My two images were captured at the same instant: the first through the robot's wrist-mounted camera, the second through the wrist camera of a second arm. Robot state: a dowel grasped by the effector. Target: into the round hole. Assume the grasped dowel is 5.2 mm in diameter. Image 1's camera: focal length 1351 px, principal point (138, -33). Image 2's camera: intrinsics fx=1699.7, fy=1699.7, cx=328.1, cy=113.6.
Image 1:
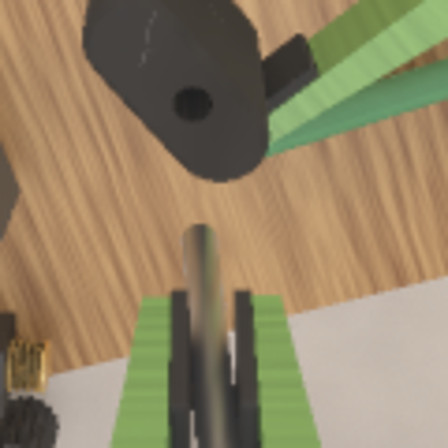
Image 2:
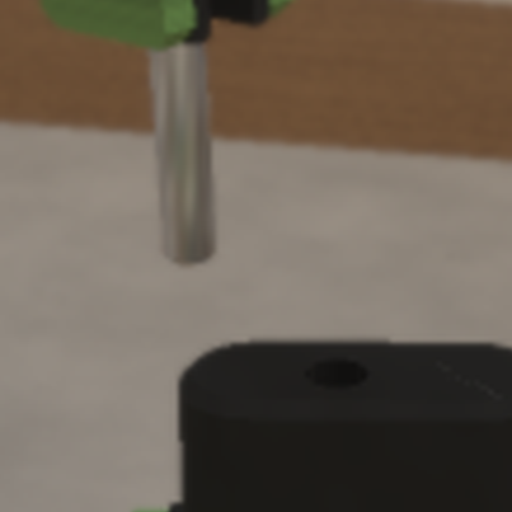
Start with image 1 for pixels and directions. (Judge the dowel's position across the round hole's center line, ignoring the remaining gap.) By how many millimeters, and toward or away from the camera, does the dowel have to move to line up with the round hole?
17.7 mm toward the camera.
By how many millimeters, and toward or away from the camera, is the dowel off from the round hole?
17.7 mm away from the camera.
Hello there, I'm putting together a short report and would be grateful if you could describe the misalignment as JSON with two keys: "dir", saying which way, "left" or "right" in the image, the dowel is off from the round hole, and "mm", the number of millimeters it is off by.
{"dir": "right", "mm": 0.8}
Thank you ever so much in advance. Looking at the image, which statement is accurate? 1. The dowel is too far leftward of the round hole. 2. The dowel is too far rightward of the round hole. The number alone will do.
2
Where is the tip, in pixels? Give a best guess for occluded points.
(199, 236)
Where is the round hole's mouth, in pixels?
(192, 104)
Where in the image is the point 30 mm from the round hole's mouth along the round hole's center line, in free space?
(192, 214)
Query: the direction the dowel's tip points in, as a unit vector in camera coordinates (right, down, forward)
[-0.01, -0.36, 0.93]
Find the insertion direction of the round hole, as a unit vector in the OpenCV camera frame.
[0.04, -0.36, 0.93]
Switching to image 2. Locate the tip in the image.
(190, 255)
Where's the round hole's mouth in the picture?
(337, 373)
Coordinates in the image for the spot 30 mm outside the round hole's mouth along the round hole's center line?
(336, 60)
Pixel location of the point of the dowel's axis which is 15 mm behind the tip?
(180, 109)
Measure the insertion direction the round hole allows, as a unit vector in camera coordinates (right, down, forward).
[0.00, 0.95, 0.30]
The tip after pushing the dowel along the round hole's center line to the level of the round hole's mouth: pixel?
(192, 325)
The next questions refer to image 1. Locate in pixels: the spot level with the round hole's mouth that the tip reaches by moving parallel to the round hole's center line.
(199, 210)
